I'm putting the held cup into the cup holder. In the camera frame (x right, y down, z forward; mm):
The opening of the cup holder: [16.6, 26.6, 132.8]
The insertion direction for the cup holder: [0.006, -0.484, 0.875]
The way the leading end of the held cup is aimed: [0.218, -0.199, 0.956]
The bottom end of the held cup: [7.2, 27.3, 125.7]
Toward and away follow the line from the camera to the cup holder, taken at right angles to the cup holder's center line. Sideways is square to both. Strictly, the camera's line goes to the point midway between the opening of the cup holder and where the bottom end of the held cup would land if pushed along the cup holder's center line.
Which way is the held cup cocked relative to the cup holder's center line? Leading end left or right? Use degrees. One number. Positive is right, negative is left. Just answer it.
10
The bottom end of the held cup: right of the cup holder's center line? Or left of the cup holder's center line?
Left
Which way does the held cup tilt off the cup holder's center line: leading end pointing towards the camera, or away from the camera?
Away
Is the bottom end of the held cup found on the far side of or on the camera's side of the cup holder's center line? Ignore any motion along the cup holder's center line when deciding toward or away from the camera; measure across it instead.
Camera's side
